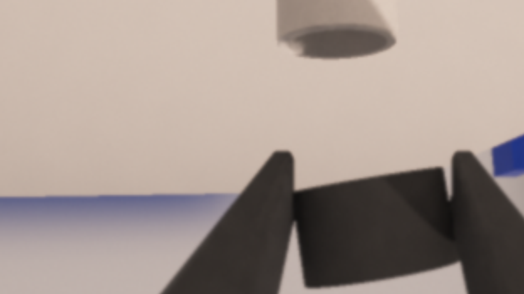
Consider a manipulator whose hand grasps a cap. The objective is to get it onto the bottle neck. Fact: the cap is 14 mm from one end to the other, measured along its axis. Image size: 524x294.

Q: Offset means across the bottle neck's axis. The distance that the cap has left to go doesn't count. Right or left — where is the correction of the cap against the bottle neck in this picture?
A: Left
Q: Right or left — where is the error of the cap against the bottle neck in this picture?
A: Right
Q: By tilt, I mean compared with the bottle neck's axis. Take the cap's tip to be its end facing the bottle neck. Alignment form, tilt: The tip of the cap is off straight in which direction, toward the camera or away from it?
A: The tip is off straight by 6° toward the camera.
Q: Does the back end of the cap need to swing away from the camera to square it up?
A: No
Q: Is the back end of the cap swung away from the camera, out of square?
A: Yes
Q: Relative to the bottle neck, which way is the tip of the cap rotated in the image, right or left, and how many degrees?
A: Left, 7 degrees
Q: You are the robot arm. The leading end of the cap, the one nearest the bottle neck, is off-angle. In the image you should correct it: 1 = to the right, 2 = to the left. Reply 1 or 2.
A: 1
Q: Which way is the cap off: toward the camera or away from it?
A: Away from the camera, 4.7 mm.
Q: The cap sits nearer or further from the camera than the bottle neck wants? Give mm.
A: Further, 4.7 mm.
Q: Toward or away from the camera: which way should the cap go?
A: Toward the camera
